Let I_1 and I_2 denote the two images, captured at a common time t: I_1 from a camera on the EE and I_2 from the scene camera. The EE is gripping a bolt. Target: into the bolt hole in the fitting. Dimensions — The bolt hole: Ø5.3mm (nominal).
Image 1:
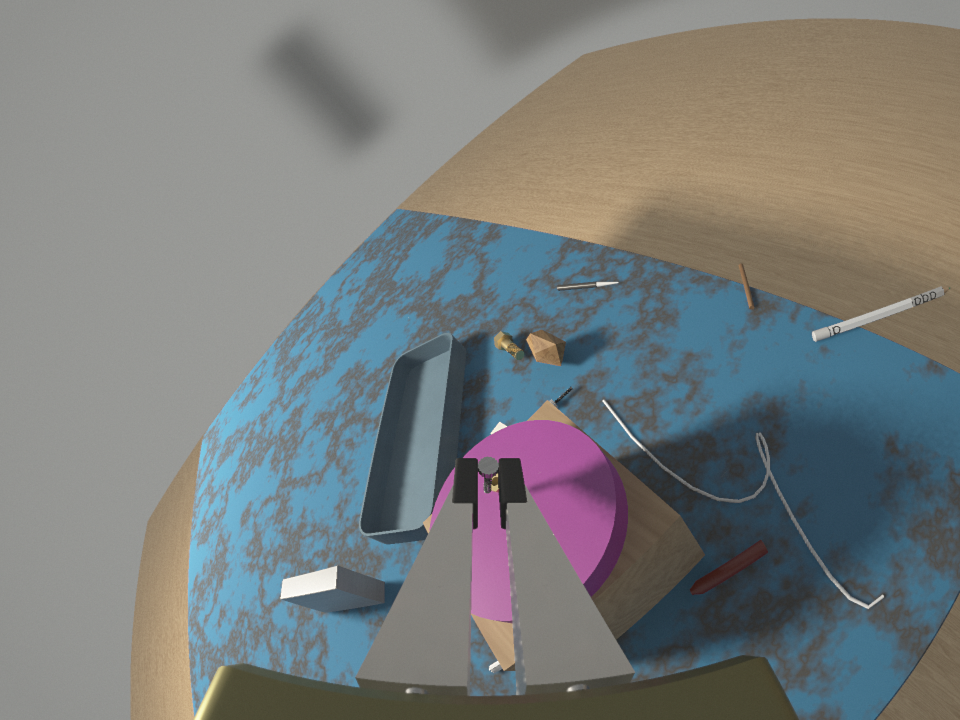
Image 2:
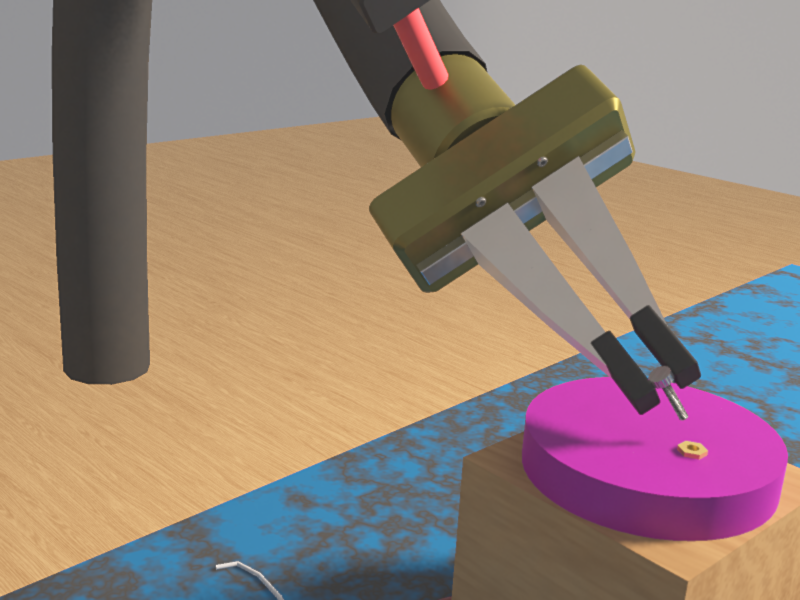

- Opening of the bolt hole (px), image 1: (495, 481)
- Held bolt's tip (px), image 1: (487, 490)
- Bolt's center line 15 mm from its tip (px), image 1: (488, 475)
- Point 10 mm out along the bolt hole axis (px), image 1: (484, 474)
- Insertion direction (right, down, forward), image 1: [0.57, 0.57, 0.59]
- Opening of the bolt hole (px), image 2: (692, 447)
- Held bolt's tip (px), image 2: (683, 417)
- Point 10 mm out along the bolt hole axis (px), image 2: (696, 425)
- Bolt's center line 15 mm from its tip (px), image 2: (669, 391)
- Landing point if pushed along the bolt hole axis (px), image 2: (680, 437)
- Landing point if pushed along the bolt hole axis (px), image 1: (497, 496)

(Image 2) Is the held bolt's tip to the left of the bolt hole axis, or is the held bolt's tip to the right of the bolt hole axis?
Left

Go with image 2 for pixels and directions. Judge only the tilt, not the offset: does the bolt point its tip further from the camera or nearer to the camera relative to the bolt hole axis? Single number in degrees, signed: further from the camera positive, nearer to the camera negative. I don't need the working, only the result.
+20

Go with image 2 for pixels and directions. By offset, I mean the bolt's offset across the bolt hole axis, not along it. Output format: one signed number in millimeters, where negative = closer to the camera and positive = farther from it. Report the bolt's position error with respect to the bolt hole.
7

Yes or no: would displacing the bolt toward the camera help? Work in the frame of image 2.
Yes

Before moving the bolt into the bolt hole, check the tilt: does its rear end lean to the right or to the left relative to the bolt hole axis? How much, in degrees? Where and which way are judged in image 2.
29° left

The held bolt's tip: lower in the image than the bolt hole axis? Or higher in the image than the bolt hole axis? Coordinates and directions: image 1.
Lower

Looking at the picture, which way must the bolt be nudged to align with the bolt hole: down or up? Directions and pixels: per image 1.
Up
